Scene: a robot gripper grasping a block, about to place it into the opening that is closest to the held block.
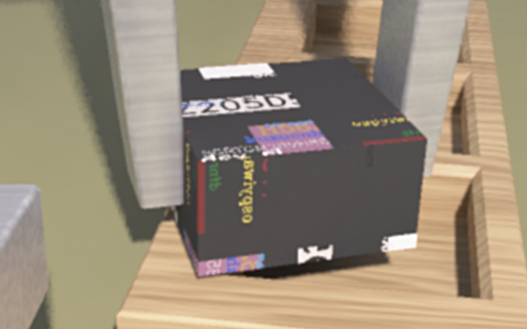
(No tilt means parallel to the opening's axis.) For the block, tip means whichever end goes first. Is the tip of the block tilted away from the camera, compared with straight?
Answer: No
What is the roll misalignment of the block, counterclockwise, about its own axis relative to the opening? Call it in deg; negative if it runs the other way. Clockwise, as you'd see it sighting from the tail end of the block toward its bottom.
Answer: 25
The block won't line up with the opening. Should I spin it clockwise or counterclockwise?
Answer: Spin it 25° clockwise.
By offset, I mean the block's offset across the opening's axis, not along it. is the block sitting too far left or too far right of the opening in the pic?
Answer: too far left
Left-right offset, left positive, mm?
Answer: 18 mm
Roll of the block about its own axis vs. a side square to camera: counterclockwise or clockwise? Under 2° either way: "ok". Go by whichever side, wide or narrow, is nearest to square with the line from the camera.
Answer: Counterclockwise
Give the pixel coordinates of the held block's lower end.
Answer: (277, 206)
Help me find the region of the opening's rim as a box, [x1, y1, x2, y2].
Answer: [226, 154, 482, 292]
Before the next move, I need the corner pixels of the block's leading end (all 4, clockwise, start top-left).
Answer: (155, 171), (339, 152), (415, 247), (198, 276)
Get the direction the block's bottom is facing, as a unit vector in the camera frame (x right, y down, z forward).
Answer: [-0.04, 0.90, 0.43]
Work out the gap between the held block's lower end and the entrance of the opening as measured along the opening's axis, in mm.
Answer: 1 mm
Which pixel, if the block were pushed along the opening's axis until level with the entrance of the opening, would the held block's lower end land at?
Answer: (277, 211)
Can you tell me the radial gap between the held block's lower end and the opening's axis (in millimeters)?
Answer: 18 mm
